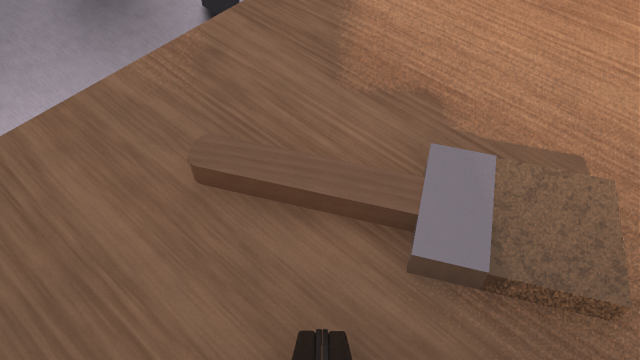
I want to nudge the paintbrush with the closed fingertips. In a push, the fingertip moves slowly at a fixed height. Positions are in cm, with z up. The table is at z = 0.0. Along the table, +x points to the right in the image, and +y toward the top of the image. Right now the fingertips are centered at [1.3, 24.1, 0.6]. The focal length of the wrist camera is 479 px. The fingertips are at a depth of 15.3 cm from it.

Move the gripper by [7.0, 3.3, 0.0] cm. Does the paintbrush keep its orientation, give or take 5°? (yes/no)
no

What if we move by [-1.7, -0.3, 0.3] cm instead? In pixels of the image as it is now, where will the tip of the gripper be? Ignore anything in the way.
[266, 347]

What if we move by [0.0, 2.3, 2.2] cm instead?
[321, 241]
